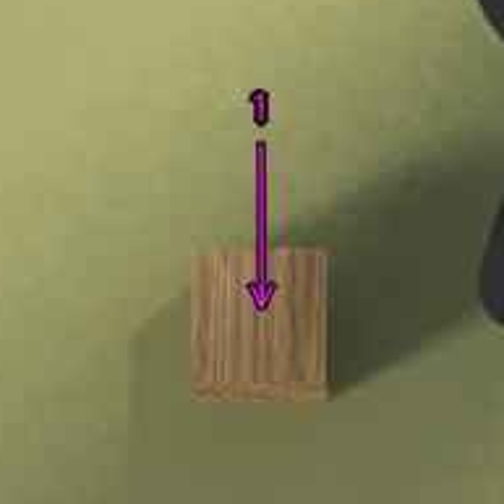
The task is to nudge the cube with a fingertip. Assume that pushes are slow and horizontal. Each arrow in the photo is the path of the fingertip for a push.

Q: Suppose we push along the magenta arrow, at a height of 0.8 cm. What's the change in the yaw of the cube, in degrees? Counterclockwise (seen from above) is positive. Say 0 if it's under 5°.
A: 0
